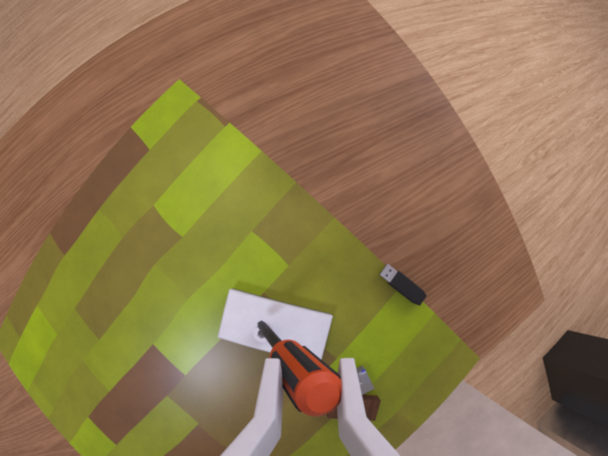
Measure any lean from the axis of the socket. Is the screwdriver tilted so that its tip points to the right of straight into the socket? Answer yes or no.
no

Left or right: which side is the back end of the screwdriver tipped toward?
Right

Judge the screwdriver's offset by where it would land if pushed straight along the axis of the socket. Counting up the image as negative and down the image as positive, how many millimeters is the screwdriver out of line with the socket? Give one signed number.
-9.5 mm

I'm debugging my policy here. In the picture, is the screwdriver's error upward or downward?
Upward

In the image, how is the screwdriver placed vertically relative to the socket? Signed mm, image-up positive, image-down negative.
+9.5 mm

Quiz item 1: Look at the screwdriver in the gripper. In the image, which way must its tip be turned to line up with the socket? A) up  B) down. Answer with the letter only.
B
